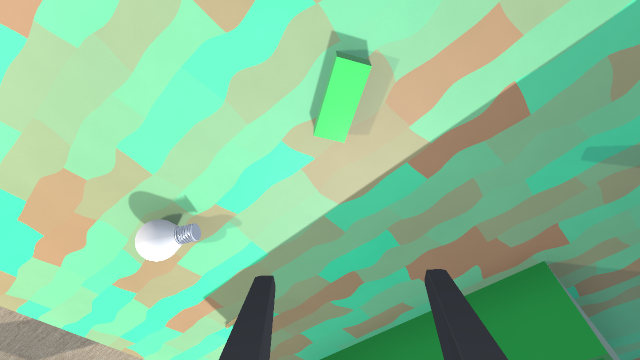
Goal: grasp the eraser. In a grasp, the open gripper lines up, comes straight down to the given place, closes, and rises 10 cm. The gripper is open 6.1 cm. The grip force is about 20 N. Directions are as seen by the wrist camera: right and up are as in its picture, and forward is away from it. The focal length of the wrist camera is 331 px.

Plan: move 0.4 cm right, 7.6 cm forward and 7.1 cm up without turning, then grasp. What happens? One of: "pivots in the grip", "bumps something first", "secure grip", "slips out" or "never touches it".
secure grip
